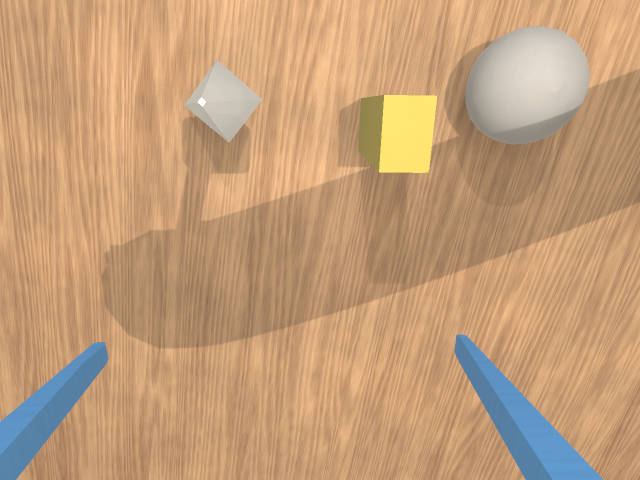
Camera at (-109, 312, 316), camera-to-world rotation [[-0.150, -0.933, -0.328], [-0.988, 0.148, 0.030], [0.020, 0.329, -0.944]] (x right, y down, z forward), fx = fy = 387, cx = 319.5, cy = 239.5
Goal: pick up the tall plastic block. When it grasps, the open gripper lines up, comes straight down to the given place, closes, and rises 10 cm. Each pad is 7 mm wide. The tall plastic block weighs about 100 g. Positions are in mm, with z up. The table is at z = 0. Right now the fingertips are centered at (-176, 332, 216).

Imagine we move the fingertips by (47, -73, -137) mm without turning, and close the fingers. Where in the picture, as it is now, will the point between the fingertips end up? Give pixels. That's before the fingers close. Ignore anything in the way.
(405, 125)

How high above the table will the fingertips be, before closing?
79 mm

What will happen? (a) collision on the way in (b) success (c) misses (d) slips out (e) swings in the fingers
b

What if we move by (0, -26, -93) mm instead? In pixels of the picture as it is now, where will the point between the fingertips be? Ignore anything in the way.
(343, 235)

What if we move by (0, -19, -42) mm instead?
(337, 278)

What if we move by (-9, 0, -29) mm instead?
(292, 320)

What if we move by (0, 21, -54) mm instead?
(242, 280)

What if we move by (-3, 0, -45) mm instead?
(291, 289)

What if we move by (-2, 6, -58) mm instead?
(279, 274)

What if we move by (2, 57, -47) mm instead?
(155, 296)

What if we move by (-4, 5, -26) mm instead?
(275, 316)
